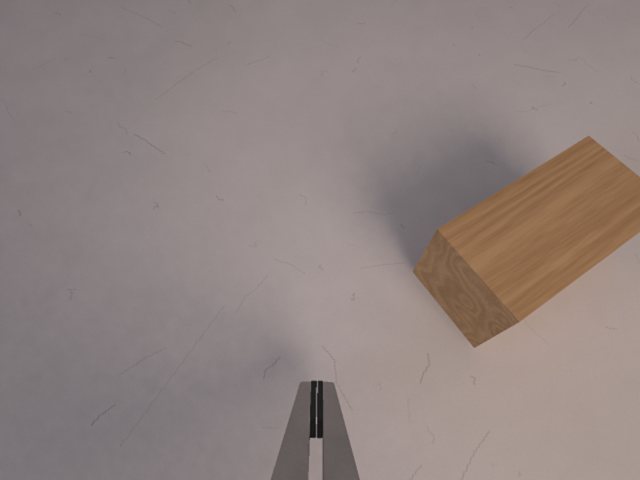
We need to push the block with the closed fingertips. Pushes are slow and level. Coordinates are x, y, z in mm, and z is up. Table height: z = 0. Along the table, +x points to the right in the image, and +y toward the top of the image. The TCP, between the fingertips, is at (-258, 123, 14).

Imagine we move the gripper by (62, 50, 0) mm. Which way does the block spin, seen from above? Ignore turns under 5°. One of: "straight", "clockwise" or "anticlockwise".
clockwise
